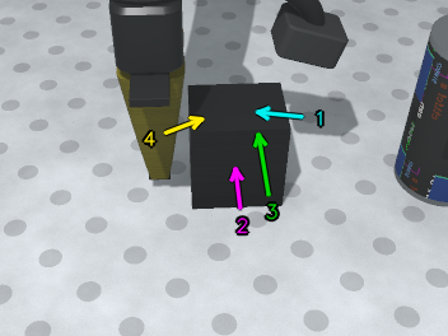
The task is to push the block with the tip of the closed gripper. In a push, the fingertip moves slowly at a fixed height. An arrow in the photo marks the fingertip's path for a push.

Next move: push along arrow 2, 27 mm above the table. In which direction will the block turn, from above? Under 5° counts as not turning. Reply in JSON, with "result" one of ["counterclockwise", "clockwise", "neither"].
{"result": "neither"}
